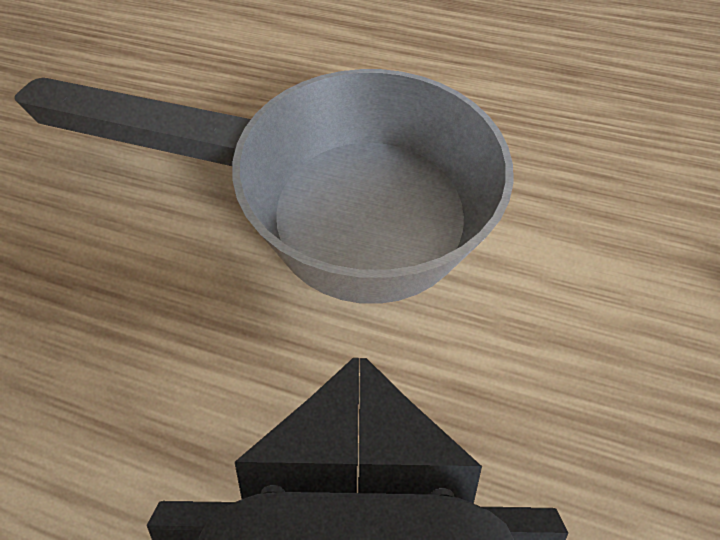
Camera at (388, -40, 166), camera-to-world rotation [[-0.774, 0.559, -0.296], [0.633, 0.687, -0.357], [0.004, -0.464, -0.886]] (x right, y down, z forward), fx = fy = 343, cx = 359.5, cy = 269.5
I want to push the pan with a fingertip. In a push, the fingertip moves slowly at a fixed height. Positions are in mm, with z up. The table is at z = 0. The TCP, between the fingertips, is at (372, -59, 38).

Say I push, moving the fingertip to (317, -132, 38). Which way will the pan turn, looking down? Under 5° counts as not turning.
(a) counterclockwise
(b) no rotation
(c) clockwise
b

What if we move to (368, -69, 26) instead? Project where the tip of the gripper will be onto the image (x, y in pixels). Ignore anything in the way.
(352, 353)
